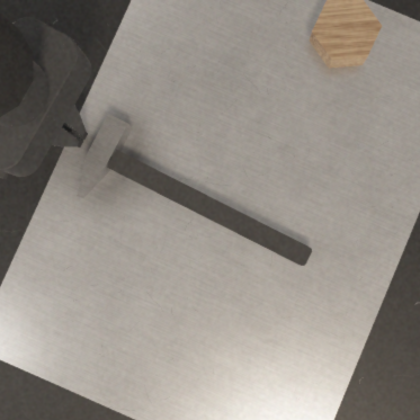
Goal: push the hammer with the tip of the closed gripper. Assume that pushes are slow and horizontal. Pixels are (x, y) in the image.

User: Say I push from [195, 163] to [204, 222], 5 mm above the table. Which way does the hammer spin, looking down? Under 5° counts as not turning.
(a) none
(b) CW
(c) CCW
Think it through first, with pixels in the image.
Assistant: In the image, it goes mostly down.
The center of mass is at [119, 159].
The push's line passes right of the center of mass.
Pushing down, right of the center of mass, turns it clockwise.
Answer: b
